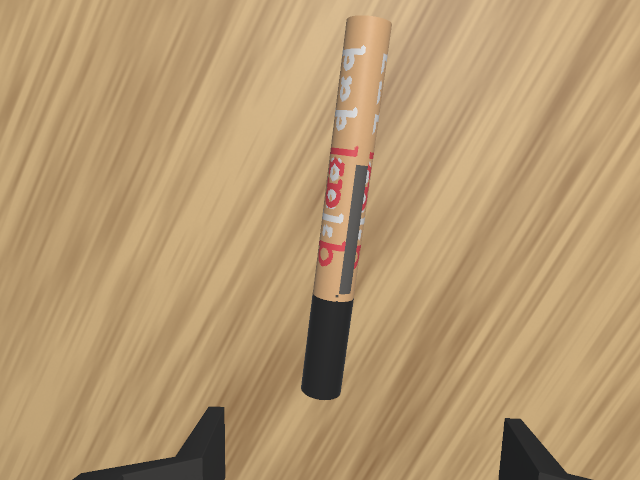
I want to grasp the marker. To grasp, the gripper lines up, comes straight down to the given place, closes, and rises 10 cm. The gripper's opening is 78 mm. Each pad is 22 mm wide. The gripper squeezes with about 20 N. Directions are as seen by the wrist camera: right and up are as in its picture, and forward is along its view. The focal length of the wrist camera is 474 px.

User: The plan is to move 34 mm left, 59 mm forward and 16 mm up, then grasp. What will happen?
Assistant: It's held firmly, and lifts cleanly.

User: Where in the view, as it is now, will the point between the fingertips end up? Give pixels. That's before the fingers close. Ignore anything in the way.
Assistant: [265, 346]
